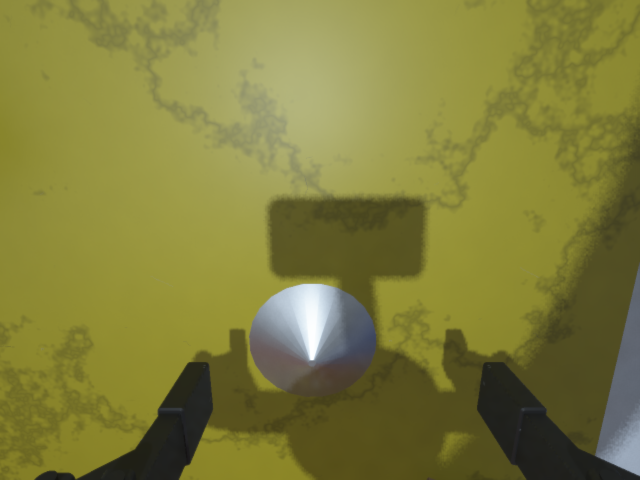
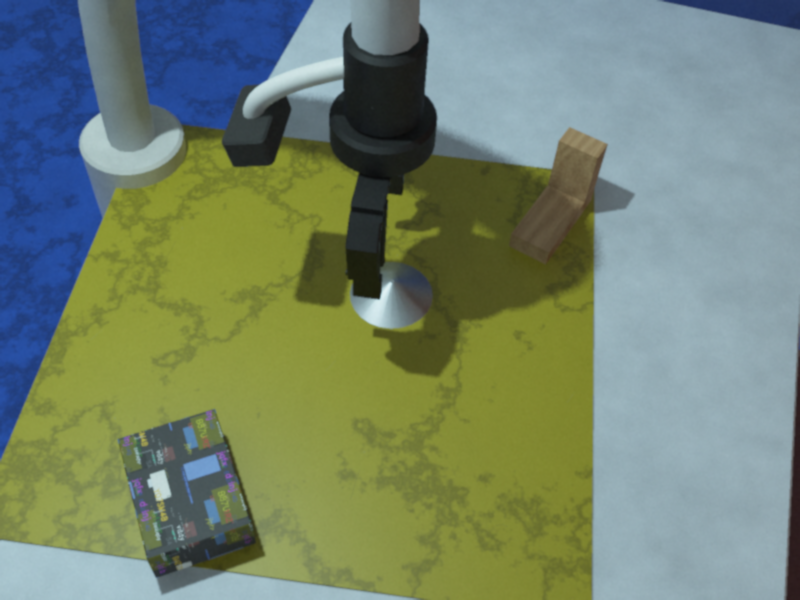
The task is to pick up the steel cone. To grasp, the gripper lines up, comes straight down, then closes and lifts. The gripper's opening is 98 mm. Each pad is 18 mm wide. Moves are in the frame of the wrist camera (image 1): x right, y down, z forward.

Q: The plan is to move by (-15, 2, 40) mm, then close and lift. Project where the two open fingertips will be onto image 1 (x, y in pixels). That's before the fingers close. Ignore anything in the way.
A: (209, 353) and (408, 353)

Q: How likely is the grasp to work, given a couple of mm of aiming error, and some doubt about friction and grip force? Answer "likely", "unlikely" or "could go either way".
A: unlikely
